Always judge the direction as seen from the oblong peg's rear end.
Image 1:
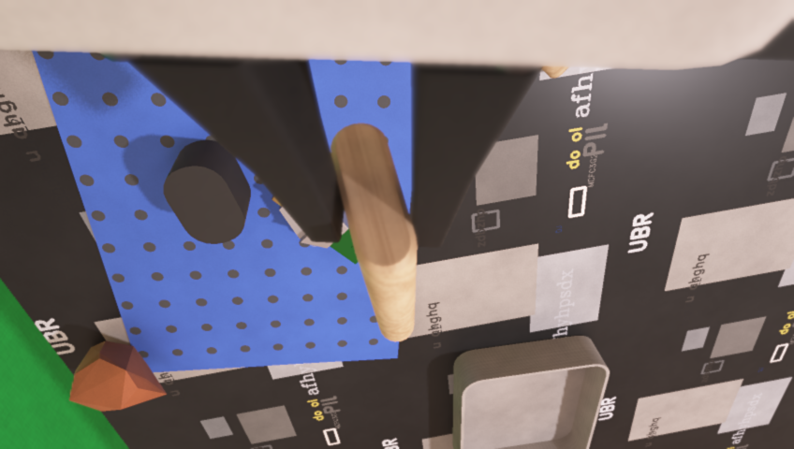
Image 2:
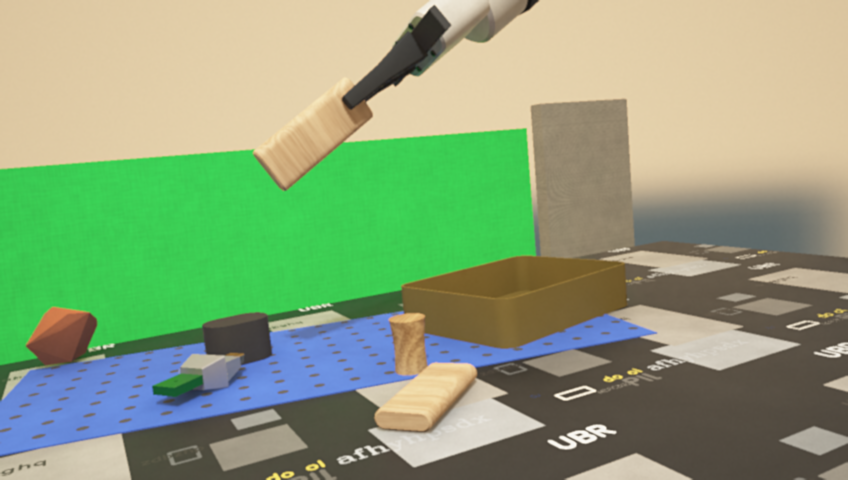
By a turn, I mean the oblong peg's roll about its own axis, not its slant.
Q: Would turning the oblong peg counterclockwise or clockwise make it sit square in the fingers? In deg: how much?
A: clockwise, 18.0°
